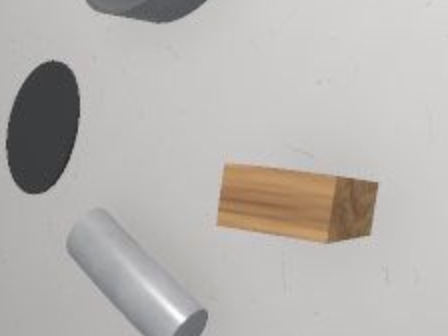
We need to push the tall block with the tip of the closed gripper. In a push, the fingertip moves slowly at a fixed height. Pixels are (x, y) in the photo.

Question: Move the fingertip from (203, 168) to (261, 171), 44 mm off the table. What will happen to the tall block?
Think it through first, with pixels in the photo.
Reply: In the photo, it goes mostly right.
The center of mass is at (302, 201). Projected to the push's height, it's at (291, 201).
The push's line passes above the center of mass.
Pushing right, above the center of mass, turns it clockwise.
Answer: It slides, and turns clockwise by about 10° (seen from above).
